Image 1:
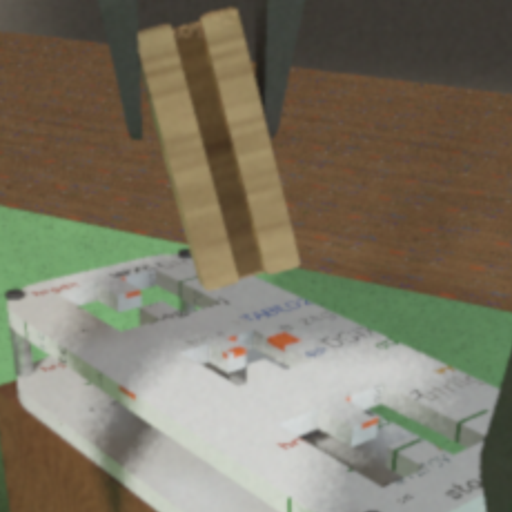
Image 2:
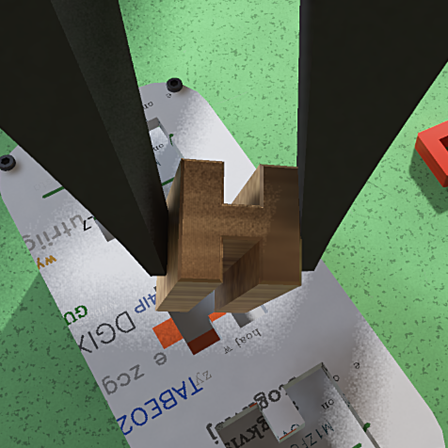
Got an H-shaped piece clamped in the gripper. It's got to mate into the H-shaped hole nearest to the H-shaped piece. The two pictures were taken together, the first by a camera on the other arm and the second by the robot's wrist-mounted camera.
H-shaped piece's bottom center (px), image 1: [248, 276]
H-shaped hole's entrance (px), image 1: [246, 356]
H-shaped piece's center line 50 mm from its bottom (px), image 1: [184, 35]
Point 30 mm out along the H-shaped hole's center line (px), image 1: [247, 228]
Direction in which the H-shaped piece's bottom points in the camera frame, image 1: [0.25, 0.92, 0.30]
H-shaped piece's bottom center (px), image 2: [201, 267]
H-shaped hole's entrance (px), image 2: [210, 299]
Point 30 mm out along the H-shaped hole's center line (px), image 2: [198, 245]
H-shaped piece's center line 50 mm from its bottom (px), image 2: [240, 223]
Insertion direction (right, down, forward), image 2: [-0.01, 0.48, 0.88]
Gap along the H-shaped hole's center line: 19.2 mm
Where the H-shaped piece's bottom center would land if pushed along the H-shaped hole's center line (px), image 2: [209, 300]
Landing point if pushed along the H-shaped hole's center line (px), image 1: [247, 356]
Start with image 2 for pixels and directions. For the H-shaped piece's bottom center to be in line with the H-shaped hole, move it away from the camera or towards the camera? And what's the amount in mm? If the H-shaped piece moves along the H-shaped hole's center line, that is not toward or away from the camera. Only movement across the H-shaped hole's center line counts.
Away, 0.2 mm
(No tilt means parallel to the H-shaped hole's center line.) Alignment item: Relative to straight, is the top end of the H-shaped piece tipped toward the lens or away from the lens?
The top end is tipped 20° toward the lens.
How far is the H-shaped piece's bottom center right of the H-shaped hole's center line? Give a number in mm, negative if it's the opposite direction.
-0.4
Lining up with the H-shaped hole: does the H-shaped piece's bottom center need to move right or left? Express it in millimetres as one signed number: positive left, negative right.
-0.4
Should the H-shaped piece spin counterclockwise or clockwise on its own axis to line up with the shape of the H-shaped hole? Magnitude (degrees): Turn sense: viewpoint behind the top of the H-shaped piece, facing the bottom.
Counterclockwise, 30°
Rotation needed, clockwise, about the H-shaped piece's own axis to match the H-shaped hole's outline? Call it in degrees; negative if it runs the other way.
-30
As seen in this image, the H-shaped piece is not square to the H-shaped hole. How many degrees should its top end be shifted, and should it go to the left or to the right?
9 degrees, to the left
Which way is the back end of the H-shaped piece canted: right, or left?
It's canted right.
